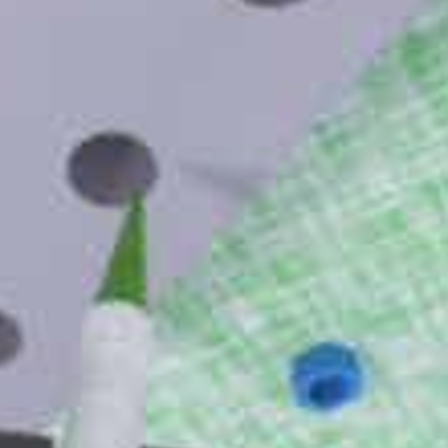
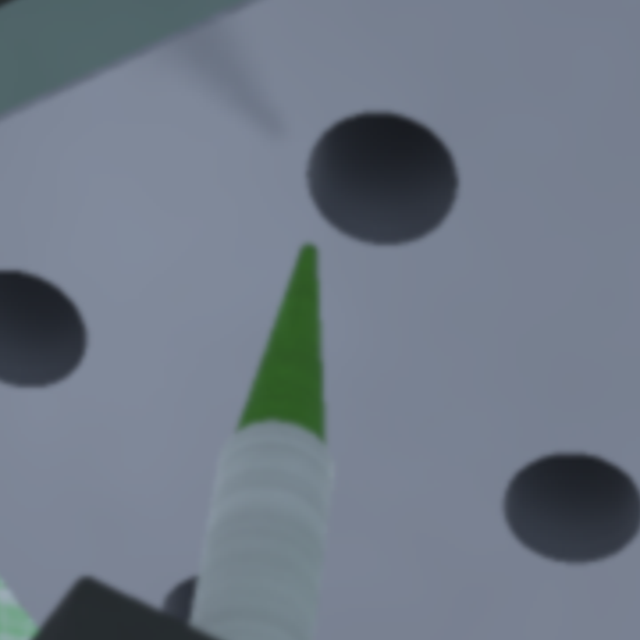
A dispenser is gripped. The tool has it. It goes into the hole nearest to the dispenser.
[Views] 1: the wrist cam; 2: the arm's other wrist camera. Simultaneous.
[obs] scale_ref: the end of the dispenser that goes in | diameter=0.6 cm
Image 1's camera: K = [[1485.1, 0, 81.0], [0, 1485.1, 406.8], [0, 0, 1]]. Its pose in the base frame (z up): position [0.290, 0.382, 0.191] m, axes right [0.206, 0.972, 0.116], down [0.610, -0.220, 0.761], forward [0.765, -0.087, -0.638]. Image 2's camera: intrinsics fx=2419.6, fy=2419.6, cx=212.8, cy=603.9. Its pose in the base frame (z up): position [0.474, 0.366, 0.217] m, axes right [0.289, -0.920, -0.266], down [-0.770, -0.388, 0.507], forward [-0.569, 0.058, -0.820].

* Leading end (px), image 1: (137, 196)
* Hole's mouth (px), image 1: (112, 170)
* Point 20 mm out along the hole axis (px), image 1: (109, 282)
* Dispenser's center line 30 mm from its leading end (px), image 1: (110, 379)
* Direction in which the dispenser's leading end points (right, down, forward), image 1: [0.12, -0.69, 0.72]
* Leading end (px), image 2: (309, 250)
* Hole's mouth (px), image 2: (381, 179)
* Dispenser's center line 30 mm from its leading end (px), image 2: (264, 549)
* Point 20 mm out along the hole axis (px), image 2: (340, 340)
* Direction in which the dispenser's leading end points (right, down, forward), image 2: [0.12, -0.69, 0.72]
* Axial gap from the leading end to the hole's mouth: 8 mm
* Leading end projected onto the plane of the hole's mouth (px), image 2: (327, 187)
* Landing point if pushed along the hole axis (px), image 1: (138, 152)

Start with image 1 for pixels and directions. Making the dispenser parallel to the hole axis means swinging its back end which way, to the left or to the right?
Right

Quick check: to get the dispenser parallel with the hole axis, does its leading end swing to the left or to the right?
Left

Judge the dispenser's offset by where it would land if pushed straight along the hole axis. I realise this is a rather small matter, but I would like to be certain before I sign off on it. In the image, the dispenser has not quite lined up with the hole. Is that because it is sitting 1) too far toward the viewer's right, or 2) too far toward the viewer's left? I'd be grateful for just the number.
1

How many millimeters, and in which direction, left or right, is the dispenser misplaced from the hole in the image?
3 mm, right

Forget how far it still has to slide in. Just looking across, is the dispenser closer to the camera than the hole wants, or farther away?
closer

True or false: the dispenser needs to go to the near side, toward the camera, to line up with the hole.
False

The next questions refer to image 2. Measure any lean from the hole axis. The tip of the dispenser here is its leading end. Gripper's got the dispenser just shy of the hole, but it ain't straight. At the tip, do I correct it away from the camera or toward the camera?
Away

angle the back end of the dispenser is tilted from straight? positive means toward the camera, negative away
-2°
